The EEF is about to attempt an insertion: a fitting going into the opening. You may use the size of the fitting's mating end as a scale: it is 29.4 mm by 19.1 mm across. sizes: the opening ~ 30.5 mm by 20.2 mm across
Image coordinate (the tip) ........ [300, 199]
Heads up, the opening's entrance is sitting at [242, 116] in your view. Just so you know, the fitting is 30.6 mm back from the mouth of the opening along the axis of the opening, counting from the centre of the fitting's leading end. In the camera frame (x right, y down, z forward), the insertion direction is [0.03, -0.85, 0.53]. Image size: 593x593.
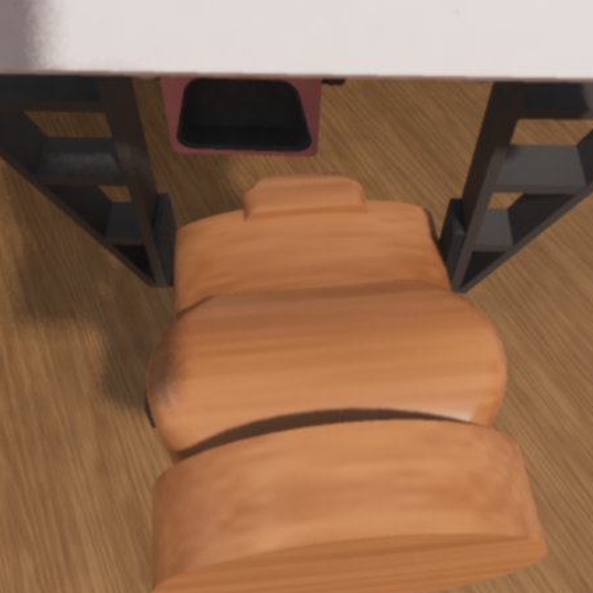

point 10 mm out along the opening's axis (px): [239, 148]
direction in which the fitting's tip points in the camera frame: [-0.10, -0.84, 0.53]
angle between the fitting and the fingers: 90°
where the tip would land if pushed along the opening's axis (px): [303, 93]
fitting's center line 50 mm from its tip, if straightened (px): [293, 434]
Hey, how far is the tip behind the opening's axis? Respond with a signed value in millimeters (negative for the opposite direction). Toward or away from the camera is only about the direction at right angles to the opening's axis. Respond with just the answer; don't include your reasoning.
-8.2
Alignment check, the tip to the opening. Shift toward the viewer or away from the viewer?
away
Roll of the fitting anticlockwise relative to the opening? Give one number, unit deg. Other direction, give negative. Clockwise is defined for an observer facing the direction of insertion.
1
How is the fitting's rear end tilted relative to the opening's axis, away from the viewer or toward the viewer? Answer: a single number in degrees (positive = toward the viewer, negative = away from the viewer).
1
